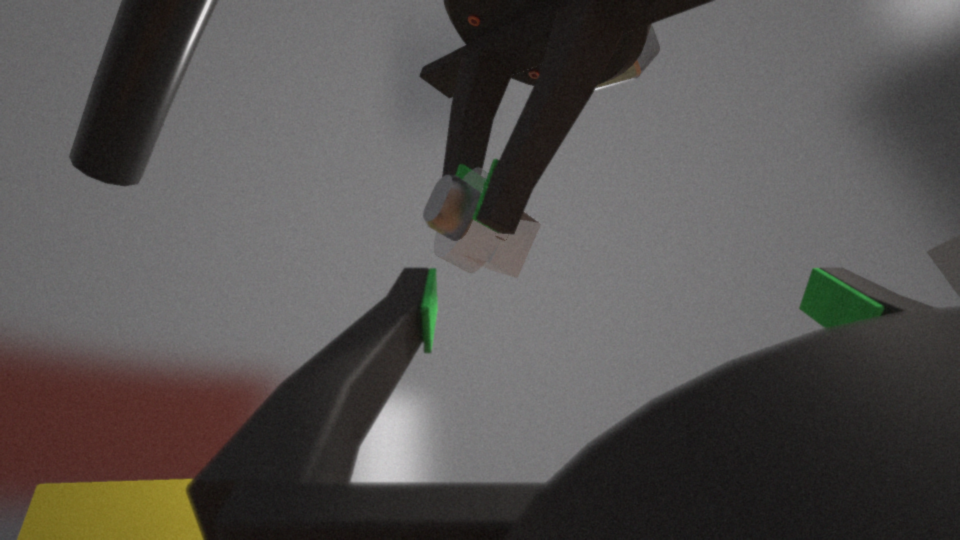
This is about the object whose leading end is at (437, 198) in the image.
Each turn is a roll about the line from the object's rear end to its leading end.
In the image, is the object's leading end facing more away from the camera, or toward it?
toward

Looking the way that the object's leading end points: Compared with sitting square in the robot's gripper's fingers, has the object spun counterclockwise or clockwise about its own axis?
counterclockwise

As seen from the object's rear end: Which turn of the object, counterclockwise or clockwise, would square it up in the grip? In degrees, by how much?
clockwise, 5.3 degrees
